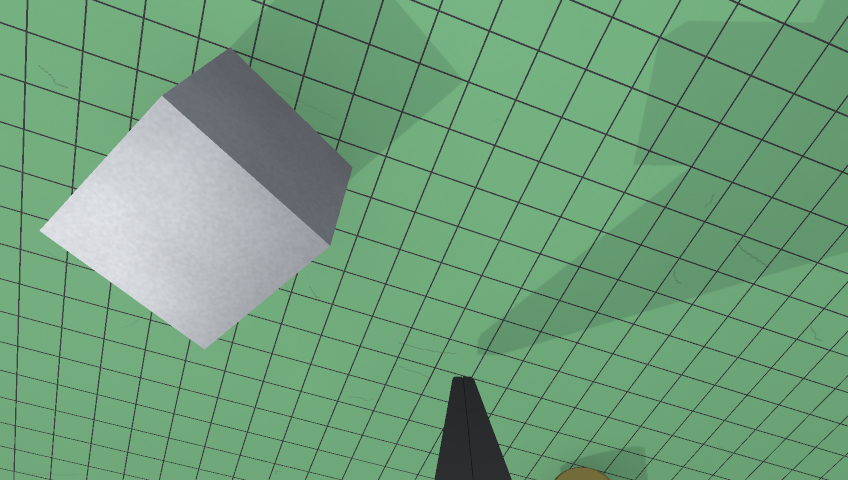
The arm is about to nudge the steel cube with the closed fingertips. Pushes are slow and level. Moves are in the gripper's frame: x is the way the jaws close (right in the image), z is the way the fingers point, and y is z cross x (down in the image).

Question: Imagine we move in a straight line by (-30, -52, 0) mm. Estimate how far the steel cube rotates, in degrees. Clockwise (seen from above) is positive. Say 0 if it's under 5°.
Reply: -24
